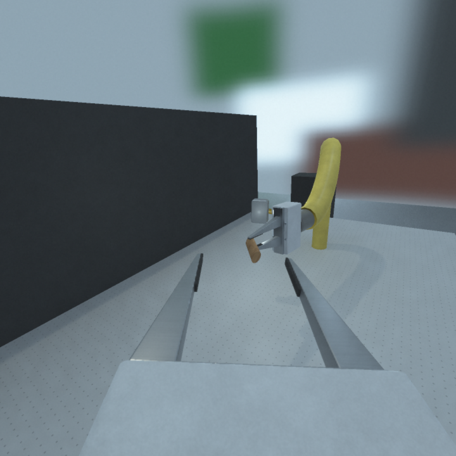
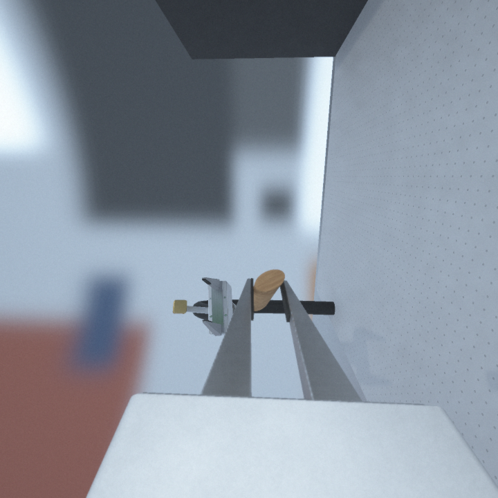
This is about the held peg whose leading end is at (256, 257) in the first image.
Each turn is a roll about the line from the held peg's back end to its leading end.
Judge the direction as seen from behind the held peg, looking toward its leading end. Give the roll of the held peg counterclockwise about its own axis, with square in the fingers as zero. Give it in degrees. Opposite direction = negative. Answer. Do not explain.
+29

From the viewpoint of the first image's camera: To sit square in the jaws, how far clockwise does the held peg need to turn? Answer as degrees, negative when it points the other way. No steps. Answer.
-29

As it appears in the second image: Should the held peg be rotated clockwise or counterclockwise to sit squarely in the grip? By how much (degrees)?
29 deg clockwise

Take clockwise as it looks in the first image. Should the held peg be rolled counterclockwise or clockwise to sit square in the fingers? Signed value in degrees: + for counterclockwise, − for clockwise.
+29
